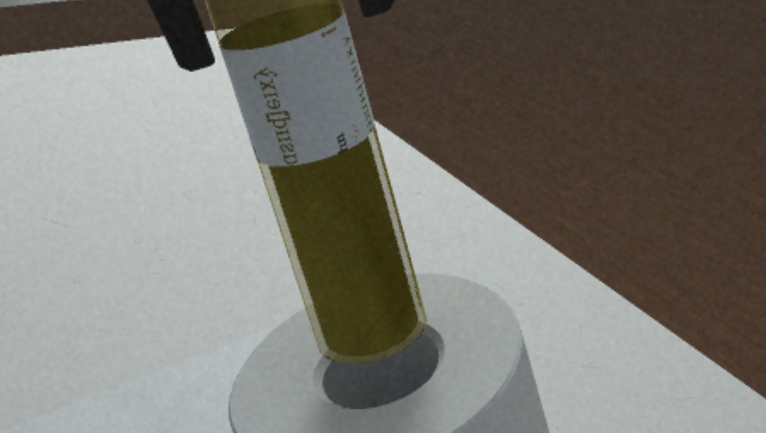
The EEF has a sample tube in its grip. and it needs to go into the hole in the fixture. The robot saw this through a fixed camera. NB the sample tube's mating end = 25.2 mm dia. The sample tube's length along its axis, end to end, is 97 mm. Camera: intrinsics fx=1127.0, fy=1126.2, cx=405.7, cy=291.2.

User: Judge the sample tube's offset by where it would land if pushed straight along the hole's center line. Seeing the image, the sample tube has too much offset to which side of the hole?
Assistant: The right

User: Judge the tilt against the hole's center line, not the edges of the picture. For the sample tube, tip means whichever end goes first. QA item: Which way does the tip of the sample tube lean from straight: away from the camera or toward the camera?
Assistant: The tip leans 5° toward the camera.

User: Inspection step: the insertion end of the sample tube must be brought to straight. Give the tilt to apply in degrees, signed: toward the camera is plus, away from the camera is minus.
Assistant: -5°

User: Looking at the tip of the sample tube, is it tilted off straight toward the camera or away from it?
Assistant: Toward

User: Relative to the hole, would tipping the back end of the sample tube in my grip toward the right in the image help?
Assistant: No
